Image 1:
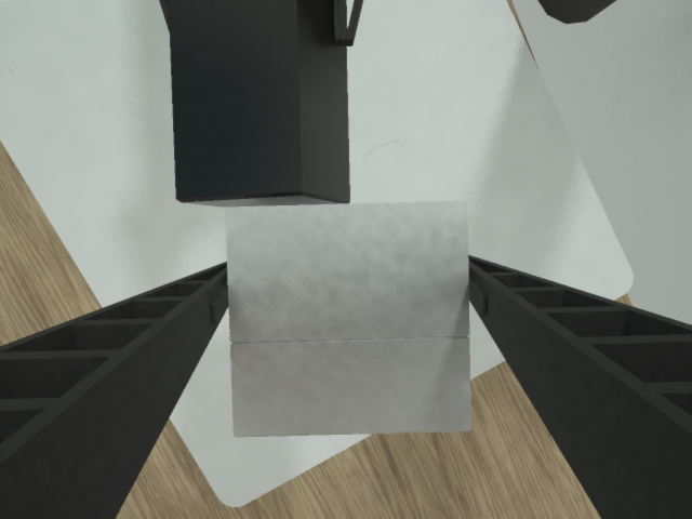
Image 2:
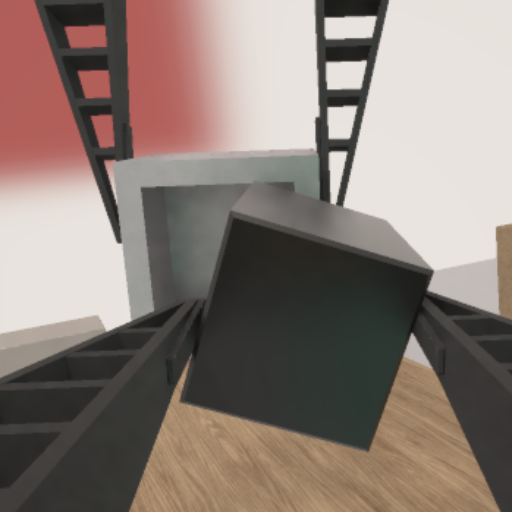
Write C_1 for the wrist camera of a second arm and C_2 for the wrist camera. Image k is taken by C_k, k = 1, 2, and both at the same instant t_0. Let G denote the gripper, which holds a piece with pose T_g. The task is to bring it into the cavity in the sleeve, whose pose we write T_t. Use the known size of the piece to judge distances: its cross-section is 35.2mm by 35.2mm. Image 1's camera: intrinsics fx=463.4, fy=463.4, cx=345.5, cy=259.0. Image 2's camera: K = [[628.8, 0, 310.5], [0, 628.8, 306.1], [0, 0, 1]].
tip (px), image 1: (270, 203)
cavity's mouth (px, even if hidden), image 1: (346, 211)
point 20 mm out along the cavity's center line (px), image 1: (344, 138)
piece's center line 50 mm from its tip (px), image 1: (265, 20)
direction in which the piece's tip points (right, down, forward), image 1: [0.02, 1.00, 0.04]
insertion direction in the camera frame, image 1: [0.03, 1.00, 0.04]
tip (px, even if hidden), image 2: (301, 264)
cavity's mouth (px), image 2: (223, 259)
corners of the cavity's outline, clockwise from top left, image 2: (140, 187), (294, 181), (300, 327), (156, 333)
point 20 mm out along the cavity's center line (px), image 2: (213, 276)
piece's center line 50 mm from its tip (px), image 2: (302, 319)
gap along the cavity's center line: 2.8 mm
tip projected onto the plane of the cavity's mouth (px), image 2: (301, 261)
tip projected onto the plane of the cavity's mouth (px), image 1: (270, 214)
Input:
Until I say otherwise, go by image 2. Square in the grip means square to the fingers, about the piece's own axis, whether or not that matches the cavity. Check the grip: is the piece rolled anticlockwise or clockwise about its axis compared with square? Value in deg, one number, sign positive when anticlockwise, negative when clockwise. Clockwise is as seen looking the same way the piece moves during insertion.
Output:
-19
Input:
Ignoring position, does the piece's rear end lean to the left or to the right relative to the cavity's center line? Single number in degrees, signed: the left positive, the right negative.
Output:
0
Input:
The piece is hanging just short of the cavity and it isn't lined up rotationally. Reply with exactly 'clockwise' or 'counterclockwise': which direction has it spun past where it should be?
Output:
clockwise
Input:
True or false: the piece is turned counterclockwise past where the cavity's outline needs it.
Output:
False
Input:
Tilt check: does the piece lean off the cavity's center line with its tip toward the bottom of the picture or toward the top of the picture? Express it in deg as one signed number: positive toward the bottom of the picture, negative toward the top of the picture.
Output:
0
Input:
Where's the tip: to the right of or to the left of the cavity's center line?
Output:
right
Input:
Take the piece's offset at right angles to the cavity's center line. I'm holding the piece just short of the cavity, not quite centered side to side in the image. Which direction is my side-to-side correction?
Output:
Leftward.
